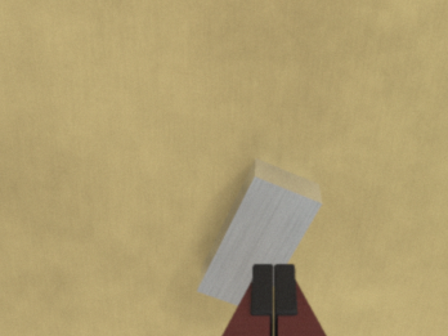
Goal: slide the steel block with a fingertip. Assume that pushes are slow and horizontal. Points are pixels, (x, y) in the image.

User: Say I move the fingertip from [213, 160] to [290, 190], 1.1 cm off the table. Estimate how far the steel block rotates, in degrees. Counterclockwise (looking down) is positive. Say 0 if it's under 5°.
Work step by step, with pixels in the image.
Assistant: In the image, it goes mostly right.
The center of mass is at [257, 238].
The push's line passes above the center of mass.
Pushing right, above the center of mass, turns it clockwise.
Answer: -33
